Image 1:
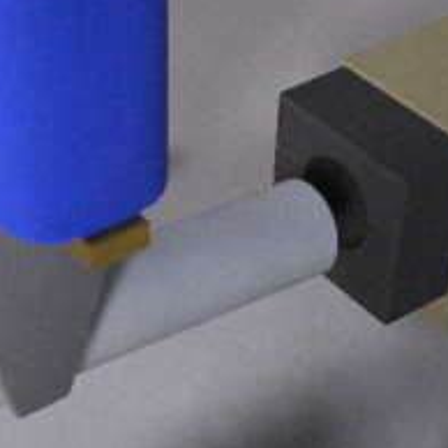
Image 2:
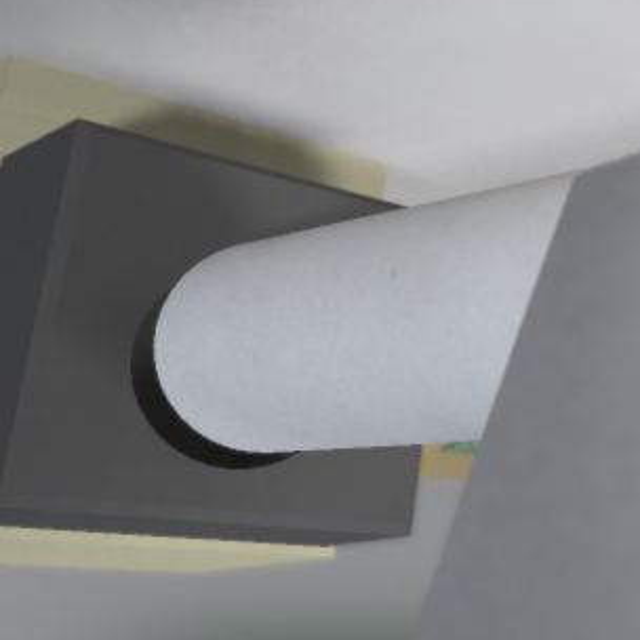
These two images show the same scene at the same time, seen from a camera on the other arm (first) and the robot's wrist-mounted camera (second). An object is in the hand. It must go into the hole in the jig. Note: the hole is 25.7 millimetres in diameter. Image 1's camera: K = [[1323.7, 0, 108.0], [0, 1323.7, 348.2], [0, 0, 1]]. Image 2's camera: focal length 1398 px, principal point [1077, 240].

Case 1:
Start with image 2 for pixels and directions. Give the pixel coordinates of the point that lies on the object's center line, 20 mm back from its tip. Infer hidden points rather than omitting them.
[360, 333]
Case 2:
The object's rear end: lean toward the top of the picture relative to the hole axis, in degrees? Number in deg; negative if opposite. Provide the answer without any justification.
-4
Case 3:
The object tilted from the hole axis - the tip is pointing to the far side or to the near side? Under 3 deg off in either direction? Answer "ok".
ok
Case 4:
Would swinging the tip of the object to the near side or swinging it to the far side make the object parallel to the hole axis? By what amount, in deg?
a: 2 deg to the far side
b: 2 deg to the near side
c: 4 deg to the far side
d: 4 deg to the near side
b
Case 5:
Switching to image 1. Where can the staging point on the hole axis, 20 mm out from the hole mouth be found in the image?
[272, 231]
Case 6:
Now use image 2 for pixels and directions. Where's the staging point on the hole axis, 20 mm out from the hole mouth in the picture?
[329, 344]
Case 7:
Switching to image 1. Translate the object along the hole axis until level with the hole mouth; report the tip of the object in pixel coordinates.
[341, 209]
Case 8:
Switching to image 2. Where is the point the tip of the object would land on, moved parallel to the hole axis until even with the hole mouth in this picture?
[219, 360]
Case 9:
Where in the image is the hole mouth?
[244, 366]
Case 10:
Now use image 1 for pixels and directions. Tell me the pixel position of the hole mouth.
[334, 202]
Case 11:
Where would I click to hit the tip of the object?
[304, 227]
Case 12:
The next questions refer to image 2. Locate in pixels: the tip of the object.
[270, 346]
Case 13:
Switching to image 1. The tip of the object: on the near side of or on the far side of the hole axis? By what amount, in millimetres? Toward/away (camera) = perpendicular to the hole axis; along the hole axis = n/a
Near side, 1.8 mm
